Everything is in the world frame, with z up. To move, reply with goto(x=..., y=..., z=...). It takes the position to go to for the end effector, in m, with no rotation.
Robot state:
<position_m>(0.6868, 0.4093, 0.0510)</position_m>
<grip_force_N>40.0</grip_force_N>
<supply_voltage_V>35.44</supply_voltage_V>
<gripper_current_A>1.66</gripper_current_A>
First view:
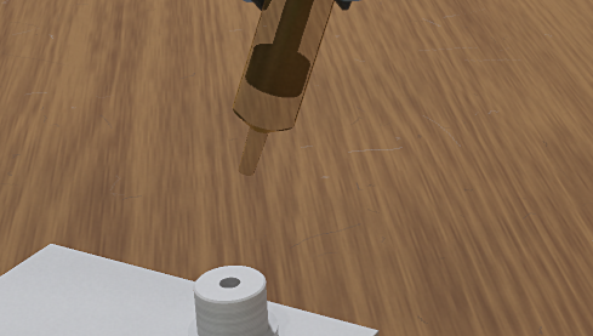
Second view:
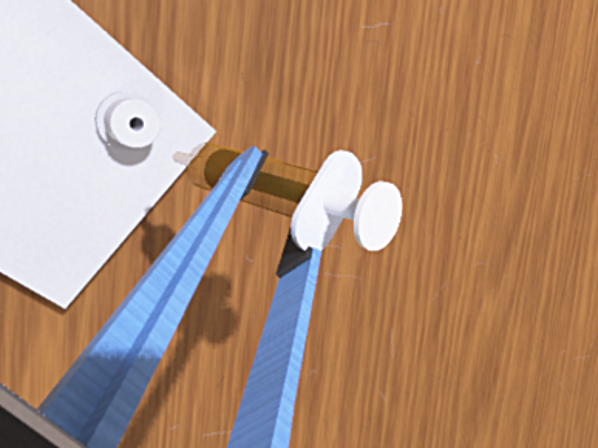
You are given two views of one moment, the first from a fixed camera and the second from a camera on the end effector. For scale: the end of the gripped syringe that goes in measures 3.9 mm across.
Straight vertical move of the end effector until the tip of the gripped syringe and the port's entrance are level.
goto(x=0.6868, y=0.4093, z=0.0222)

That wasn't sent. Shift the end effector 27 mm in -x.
goto(x=0.6598, y=0.4093, z=0.0510)
